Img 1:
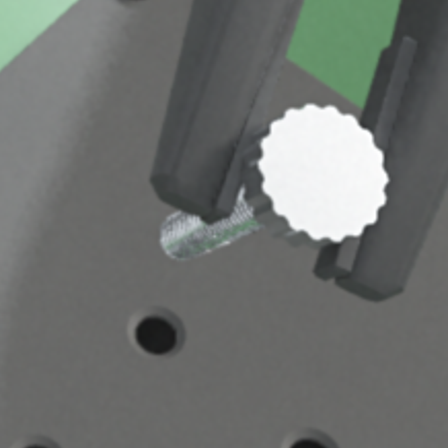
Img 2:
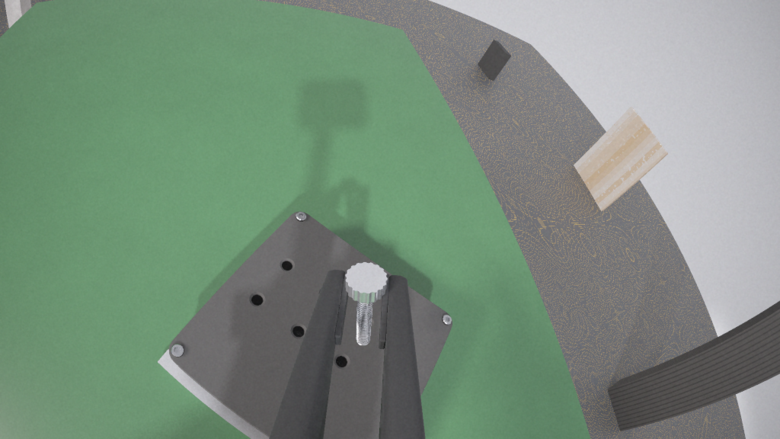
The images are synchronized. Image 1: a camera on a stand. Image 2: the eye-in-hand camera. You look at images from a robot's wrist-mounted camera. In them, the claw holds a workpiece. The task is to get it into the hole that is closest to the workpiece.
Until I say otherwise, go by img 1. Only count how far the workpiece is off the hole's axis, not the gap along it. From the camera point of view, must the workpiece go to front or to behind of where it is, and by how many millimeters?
To behind, 2.9 mm
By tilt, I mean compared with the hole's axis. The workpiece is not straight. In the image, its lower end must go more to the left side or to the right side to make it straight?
right
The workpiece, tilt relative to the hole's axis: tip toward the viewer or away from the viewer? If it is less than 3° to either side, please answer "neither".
Away
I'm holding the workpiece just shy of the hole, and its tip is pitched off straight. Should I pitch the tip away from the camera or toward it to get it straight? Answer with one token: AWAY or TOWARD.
TOWARD
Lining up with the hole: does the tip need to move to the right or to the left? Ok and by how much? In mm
0.2 mm right
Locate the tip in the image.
(179, 237)
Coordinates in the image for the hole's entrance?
(156, 332)
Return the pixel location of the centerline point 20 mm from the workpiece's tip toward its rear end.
(242, 208)
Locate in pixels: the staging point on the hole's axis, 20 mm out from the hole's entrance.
(173, 265)
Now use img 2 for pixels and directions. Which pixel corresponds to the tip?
(363, 340)
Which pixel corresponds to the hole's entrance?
(342, 361)
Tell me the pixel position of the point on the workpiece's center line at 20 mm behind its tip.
(364, 313)
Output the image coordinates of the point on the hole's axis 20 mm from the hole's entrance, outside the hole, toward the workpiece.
(353, 352)
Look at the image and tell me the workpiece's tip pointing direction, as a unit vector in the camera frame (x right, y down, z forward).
[-0.09, 0.78, 0.62]
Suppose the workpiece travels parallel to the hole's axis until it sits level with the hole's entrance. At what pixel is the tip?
(343, 356)
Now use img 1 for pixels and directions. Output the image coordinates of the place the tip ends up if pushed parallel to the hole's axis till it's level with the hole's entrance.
(151, 349)
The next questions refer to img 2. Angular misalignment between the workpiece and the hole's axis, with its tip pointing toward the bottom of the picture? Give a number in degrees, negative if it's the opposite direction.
+15
